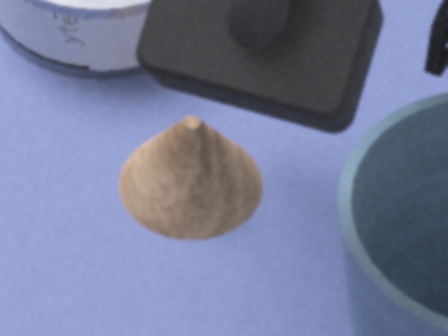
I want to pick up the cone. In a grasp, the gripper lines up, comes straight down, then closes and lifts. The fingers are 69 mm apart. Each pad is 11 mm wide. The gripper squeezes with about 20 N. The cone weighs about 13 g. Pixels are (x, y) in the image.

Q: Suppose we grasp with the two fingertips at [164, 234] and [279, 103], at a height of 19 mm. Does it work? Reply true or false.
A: false
